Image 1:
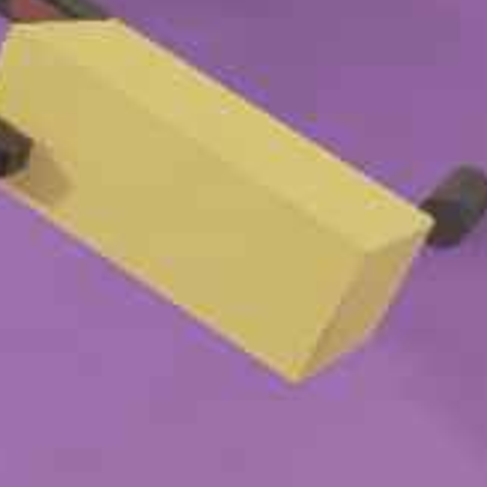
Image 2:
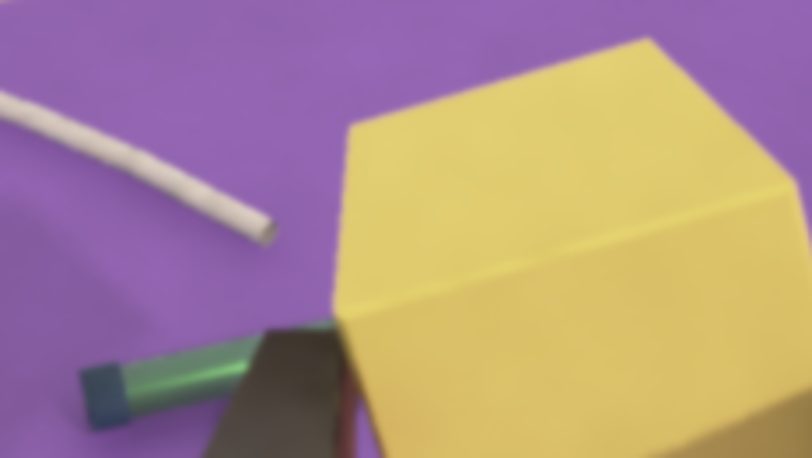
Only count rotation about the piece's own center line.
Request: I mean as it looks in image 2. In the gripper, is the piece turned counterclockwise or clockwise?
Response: counterclockwise
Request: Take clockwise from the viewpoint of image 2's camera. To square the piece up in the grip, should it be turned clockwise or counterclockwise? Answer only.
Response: clockwise
